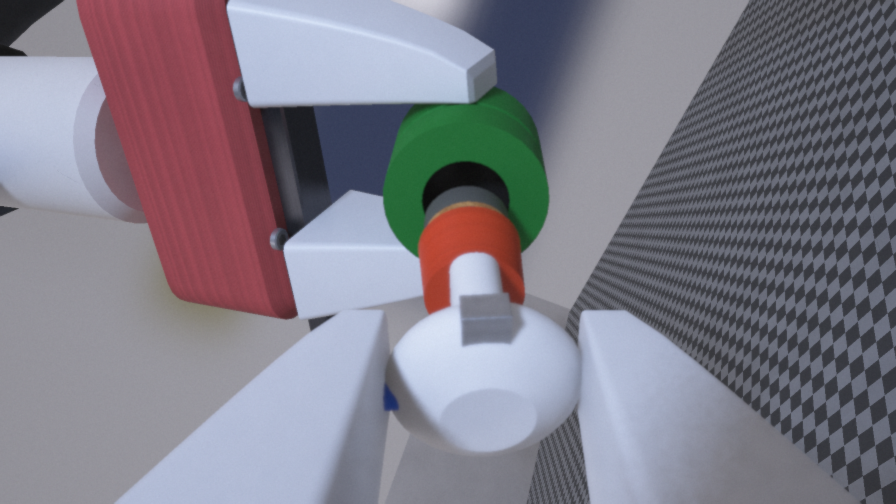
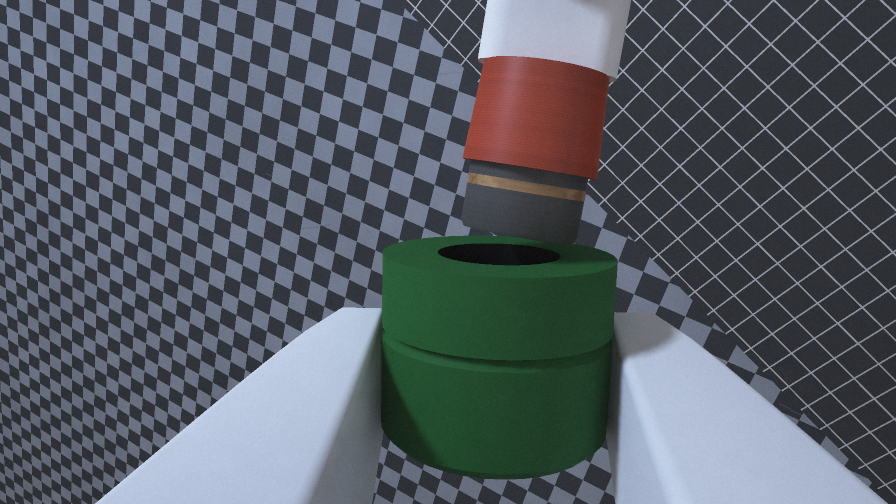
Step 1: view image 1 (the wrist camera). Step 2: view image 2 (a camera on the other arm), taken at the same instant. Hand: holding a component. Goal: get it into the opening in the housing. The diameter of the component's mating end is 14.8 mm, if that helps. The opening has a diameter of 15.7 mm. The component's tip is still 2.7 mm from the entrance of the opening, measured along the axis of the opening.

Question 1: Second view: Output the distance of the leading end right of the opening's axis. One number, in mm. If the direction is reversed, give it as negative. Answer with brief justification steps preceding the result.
Leading end at x=517, y=233, opening at x=498, y=253
Gap along the axis ≈ 2.7 mm
Pushed straight in, it lands at x=517, y=254
Its miss has a component of 18.1 px right
Scale that way ≈ 7.88 px/mm
Offset = 18.1 / 7.88 = 2.3 mm
Answer: 2.3
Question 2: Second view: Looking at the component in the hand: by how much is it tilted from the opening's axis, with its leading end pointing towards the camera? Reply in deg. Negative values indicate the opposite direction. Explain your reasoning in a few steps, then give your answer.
If it were straight, the component would be seen about 82° from end-on
It's seen about 86° from end-on
Its back end leans 86 - 82 = 4° away from the camera, so its leading end points towards the camera
Answer: 4
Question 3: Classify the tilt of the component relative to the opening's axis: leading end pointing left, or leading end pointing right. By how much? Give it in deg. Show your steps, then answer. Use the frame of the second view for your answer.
Leading end at x=517, y=233
20 mm back along its center line: x=545, y=74
If it were straight, that would be at x=524, y=71
The difference has a component of 21.1 px right
At about 8.21 px/mm, that's 21.1 / 8.21 = 2.6 mm
Its back end leans asin(2.6 / 20) = 7° that way, so its leading end points left
Answer: 7 deg left
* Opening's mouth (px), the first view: x=465, y=201
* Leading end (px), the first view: x=466, y=220
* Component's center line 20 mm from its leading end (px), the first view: x=474, y=294
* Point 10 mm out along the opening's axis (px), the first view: x=464, y=228
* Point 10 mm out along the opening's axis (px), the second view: x=501, y=174
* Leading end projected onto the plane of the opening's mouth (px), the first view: x=466, y=213
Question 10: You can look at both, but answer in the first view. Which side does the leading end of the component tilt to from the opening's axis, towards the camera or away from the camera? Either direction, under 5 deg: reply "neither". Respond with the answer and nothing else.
Towards
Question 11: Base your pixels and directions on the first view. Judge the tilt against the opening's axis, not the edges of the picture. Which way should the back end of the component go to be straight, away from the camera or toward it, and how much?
Toward the camera, 7 degrees.
